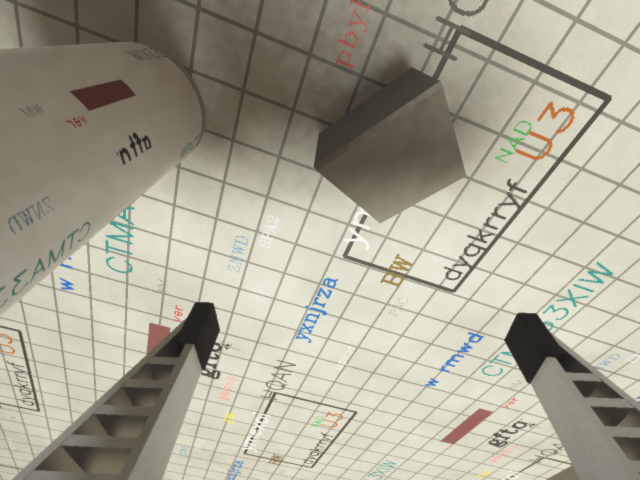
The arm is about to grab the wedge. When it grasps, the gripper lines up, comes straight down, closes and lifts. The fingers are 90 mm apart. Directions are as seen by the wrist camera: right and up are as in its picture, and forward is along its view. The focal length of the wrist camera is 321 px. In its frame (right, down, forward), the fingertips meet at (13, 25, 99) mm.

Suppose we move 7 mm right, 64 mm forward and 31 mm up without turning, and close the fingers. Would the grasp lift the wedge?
No.
